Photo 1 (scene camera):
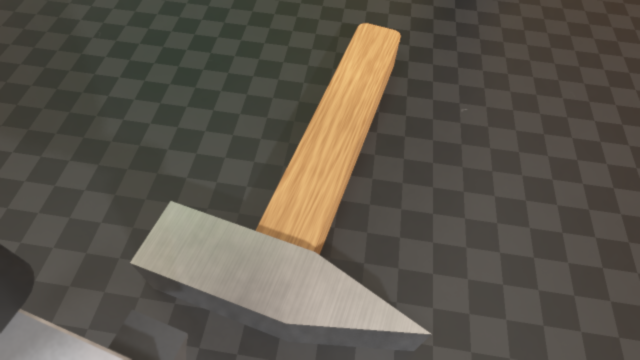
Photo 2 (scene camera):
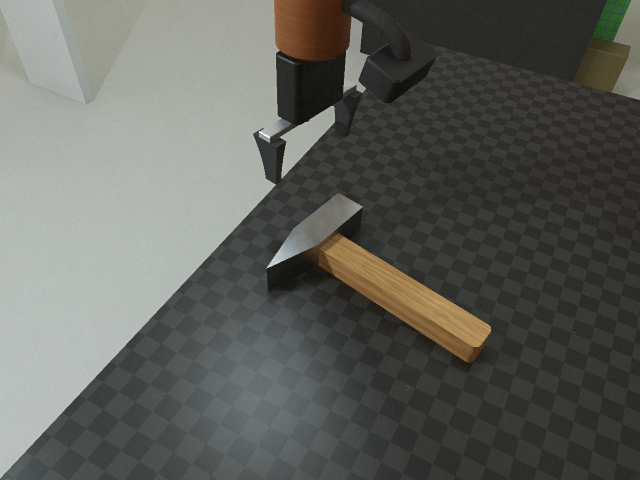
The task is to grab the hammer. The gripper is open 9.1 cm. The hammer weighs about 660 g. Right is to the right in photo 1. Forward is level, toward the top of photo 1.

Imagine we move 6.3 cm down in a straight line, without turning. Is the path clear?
No.
